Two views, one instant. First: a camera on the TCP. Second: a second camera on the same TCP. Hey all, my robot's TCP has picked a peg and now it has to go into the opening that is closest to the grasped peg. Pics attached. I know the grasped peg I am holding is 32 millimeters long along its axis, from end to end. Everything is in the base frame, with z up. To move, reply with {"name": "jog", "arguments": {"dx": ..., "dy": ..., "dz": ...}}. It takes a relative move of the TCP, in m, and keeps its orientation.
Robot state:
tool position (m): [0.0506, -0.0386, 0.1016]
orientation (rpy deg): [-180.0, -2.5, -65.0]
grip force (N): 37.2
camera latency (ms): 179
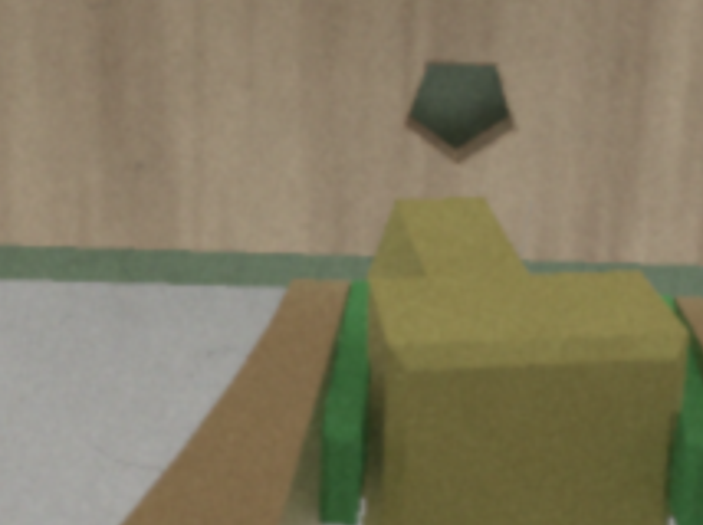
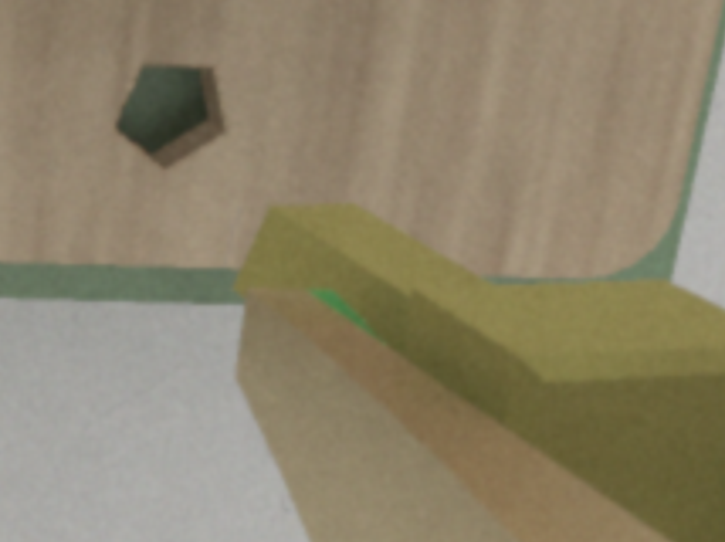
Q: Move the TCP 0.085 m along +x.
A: {"name": "jog", "arguments": {"dx": 0.0850, "dy": 0.0000, "dz": 0.0000}}
